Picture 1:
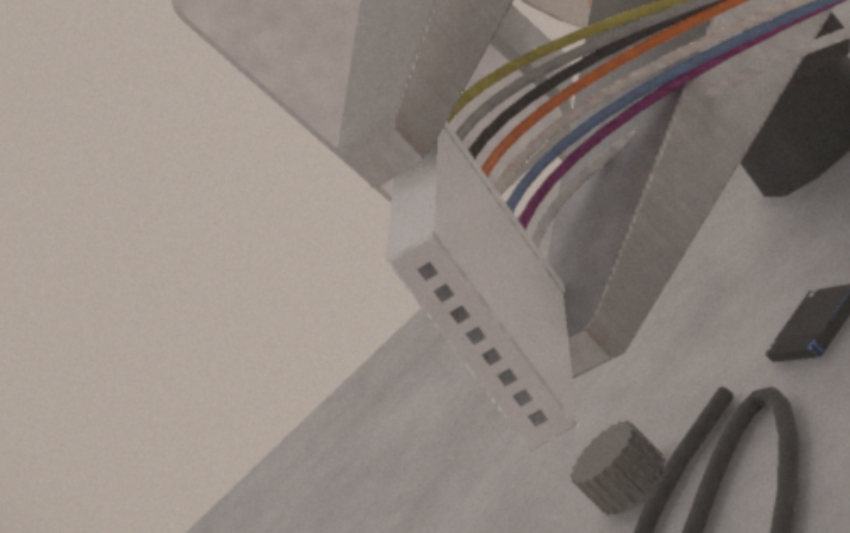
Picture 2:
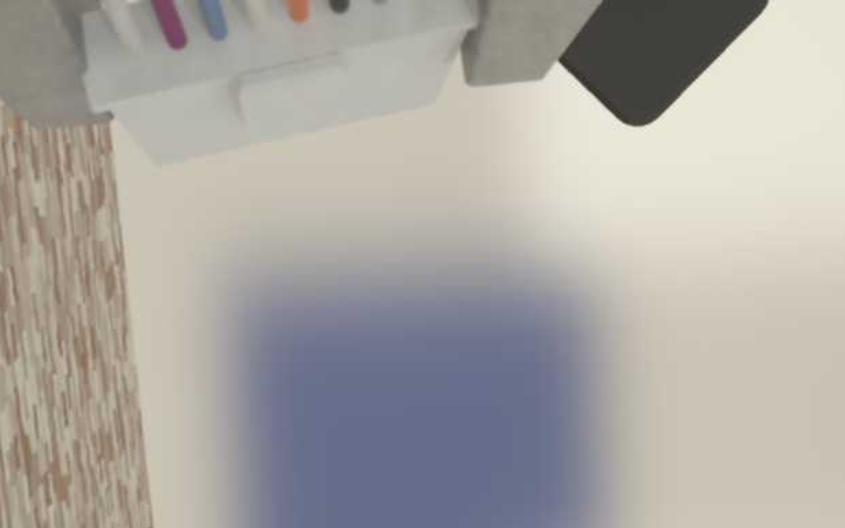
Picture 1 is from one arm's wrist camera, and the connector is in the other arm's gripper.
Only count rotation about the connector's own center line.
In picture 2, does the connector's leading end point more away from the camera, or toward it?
Away
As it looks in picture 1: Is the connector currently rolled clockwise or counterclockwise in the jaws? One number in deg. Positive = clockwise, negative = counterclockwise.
7
